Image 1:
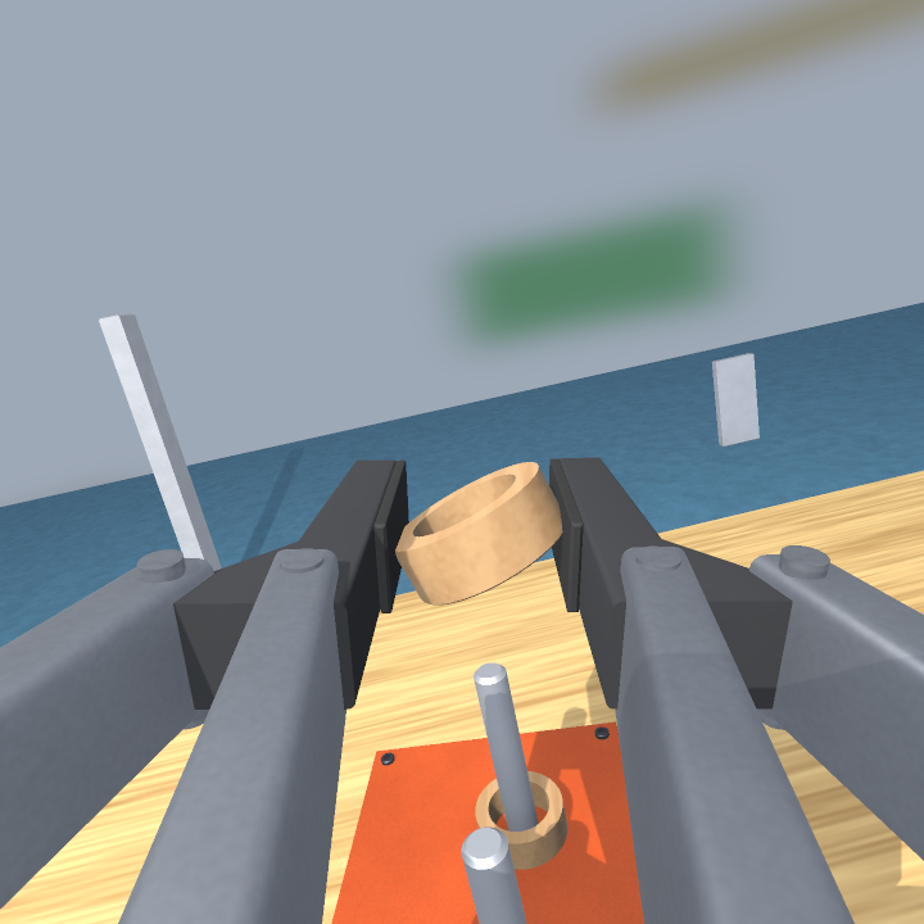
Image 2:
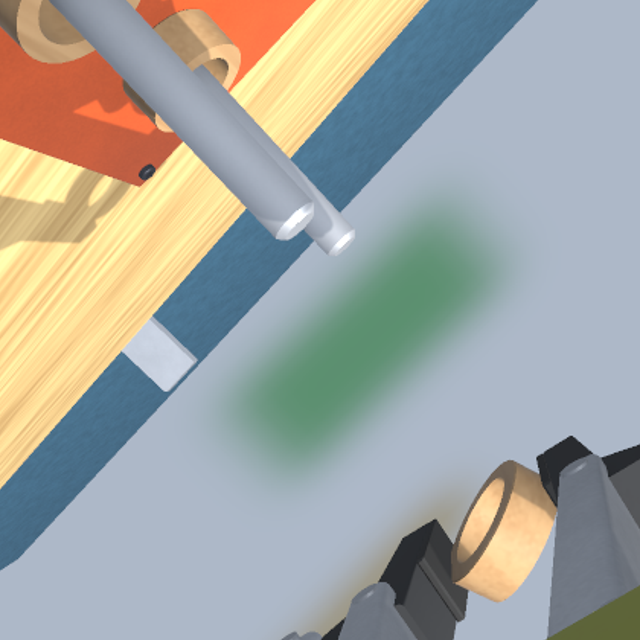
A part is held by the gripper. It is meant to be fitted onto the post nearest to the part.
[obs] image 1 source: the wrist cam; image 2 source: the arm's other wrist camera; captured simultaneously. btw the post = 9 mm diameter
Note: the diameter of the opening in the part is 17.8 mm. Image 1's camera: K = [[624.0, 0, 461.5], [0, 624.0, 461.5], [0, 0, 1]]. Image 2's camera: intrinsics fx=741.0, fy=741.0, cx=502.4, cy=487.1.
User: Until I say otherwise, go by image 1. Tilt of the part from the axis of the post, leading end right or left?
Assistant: Right
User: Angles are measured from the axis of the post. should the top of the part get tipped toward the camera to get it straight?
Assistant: yes
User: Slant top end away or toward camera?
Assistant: toward
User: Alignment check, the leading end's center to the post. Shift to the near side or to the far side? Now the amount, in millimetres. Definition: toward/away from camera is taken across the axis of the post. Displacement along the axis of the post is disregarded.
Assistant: 5.1 mm to the far side
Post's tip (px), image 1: [483, 842]
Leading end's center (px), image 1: [493, 556]
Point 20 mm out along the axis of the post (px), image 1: [462, 756]
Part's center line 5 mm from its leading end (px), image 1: [477, 528]
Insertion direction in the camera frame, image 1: [0.20, 0.94, 0.28]
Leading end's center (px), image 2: [480, 519]
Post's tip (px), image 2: [300, 226]
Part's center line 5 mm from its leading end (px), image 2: [503, 531]
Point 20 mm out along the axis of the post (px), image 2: [383, 314]
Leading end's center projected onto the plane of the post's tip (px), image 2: [243, 278]
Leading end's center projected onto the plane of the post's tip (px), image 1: [553, 850]
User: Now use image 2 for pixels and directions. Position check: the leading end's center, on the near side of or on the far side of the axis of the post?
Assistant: Near side
